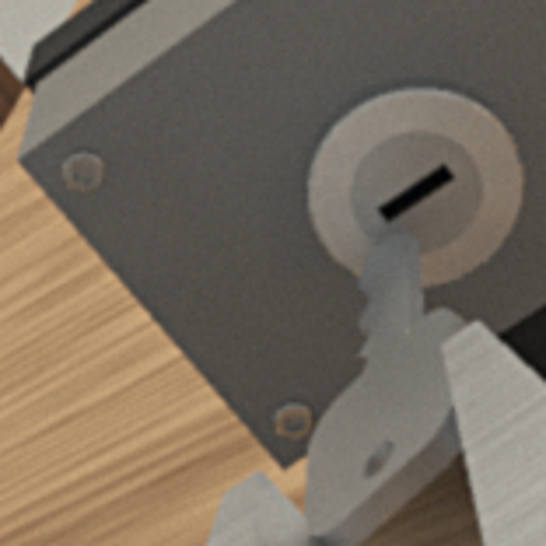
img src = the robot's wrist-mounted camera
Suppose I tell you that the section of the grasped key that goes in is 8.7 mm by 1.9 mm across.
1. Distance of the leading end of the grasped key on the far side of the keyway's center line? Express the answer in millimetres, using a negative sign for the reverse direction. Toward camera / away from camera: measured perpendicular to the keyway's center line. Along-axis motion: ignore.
+5.6
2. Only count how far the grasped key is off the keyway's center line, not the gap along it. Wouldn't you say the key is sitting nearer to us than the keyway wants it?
No
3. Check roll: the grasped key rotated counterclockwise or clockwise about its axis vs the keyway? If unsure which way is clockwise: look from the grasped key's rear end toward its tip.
counterclockwise
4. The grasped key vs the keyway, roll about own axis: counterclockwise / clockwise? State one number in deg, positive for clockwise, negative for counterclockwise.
-14
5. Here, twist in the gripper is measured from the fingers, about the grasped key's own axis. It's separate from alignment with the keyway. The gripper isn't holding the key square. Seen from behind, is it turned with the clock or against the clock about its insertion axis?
It's turned against the clock.
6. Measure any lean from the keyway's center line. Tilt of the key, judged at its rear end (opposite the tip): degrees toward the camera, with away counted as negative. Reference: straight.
-3°
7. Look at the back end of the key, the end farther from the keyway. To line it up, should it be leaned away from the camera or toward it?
Toward it
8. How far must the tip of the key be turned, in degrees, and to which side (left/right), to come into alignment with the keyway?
6 degrees, left
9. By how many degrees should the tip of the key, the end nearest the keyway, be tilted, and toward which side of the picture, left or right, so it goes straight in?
6° to the left
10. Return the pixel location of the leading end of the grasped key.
[386, 250]
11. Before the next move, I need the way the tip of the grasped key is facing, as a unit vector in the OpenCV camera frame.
[0.09, -0.49, 0.87]
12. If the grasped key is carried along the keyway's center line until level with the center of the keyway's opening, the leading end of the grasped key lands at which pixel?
[385, 248]
